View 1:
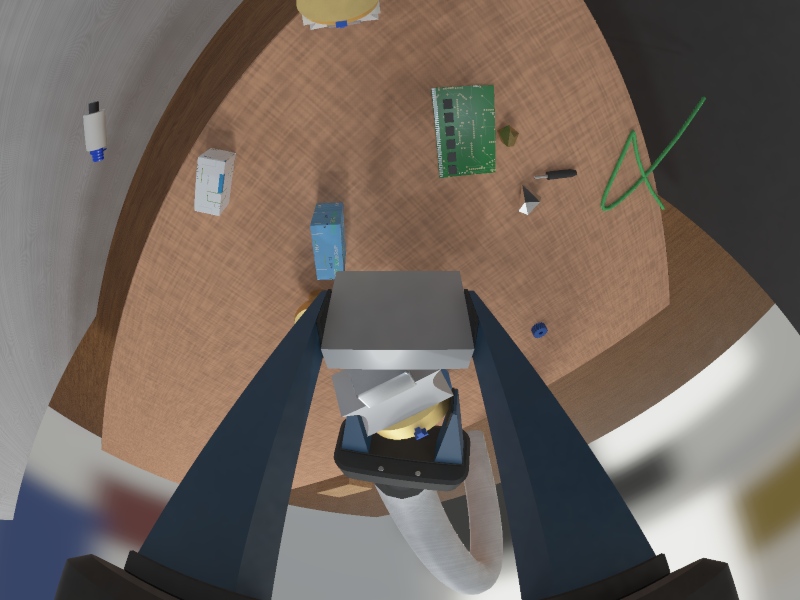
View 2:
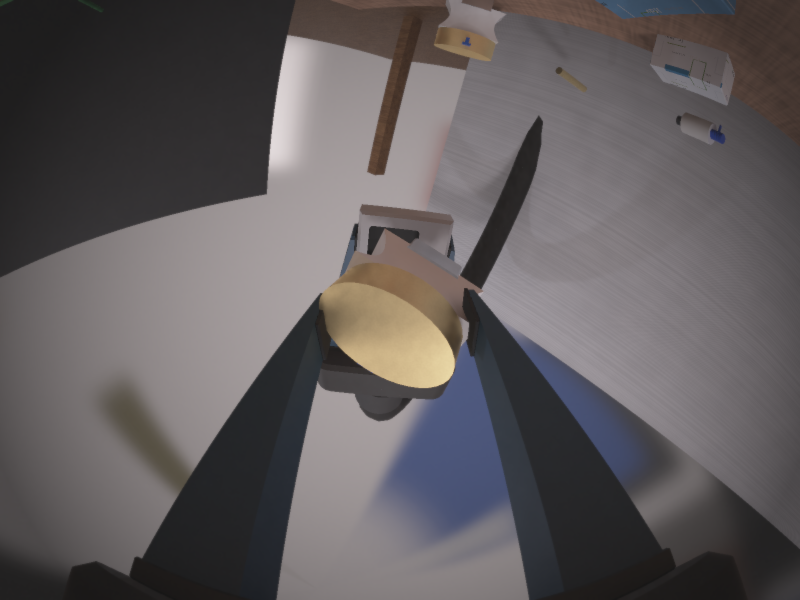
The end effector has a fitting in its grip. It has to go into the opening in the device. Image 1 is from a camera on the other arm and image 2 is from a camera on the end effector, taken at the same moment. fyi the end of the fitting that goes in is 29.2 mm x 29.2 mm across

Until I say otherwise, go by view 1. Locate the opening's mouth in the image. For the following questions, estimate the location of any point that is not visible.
(412, 333)

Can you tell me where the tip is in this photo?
(373, 362)

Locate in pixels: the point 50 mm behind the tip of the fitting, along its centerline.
(404, 401)

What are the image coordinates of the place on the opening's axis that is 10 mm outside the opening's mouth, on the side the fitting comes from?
(411, 346)

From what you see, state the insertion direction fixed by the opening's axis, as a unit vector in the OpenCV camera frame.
[0.00, -0.68, -0.73]

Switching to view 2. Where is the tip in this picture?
(426, 272)

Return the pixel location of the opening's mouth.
(391, 251)

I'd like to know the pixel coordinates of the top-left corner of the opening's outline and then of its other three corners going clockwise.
(369, 225), (419, 231), (412, 275), (365, 270)

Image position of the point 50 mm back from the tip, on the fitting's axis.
(396, 319)

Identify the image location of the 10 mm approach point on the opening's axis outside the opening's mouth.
(391, 257)

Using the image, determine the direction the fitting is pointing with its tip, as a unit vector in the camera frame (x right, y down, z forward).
[0.32, -0.46, 0.83]

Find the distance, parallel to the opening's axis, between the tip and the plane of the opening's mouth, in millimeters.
26.5 mm

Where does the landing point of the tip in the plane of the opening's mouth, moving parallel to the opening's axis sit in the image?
(422, 252)

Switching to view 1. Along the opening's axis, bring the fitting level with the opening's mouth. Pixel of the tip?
(369, 331)

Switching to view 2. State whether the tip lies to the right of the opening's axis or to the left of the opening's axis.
right

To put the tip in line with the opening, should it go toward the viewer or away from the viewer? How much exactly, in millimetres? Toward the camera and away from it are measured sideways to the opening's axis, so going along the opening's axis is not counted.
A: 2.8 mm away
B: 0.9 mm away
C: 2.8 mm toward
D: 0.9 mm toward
C

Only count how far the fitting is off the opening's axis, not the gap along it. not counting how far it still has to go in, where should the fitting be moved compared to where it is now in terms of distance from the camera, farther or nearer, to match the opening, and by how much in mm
nearer, 2.8 mm

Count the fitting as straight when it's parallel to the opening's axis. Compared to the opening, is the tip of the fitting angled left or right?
Right.

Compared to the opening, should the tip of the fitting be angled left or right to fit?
Left.

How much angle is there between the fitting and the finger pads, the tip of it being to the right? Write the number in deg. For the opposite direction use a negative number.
+19

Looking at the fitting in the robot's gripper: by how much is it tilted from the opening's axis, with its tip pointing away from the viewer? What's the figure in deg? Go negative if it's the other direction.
+4

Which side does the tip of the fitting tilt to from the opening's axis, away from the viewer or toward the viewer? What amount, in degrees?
away, 4°

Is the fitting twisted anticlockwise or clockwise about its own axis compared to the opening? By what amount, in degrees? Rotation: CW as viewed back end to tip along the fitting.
clockwise, 20°

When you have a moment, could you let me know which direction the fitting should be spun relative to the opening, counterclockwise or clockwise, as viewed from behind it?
Counterclockwise

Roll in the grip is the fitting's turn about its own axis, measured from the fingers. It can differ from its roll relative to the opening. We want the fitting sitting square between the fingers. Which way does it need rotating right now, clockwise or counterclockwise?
It needs rotating counterclockwise, by 28°.

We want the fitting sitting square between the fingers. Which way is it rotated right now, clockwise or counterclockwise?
Right now it's rotated clockwise, by 28°.
